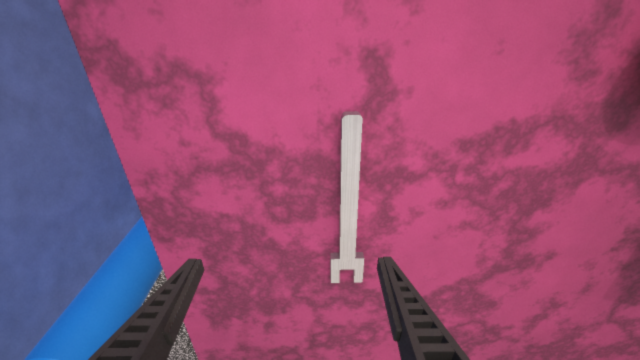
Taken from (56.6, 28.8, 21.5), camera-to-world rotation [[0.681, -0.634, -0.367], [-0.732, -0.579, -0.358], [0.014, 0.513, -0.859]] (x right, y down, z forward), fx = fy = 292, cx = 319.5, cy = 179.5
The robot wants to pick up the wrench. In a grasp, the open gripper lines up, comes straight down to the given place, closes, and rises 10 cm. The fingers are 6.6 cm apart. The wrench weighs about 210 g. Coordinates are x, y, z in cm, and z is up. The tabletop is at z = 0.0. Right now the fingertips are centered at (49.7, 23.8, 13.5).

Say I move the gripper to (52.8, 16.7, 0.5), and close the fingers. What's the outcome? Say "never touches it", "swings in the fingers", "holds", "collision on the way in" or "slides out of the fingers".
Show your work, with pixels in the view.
Open fingertips: (353, 163) and (434, 162)
Their height above the table: 0.5 cm
Way in: a finger hits the wrench at (353, 162).
Answer: collision on the way in
